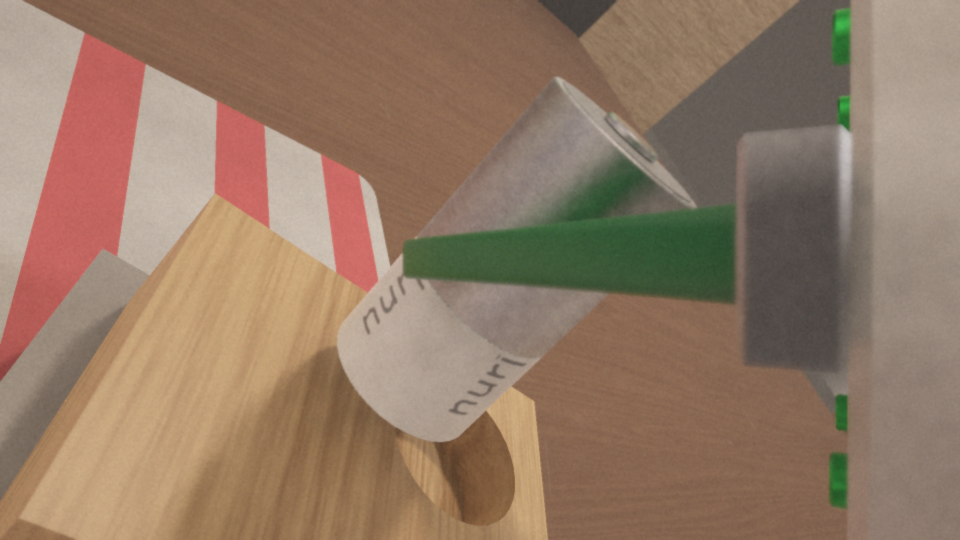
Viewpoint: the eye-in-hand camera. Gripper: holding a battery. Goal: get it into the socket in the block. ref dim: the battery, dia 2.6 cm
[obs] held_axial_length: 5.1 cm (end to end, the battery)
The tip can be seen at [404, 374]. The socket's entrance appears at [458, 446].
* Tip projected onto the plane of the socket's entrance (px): [372, 400]
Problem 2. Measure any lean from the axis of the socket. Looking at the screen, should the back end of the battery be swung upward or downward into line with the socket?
downward
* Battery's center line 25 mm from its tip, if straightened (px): [514, 285]
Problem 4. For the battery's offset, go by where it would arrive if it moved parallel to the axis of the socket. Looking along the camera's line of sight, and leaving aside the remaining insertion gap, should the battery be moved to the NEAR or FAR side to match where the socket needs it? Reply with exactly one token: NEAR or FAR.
FAR
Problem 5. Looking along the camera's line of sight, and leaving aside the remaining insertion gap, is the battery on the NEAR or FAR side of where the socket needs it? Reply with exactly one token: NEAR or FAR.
NEAR
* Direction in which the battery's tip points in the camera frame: [-0.64, 0.68, 0.35]
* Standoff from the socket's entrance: 0.0084 m
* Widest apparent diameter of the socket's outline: 165 px
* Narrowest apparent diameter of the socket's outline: 98 px
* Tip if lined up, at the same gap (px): [490, 423]
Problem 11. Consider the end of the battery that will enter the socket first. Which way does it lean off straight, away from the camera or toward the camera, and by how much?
Toward the camera, 4°
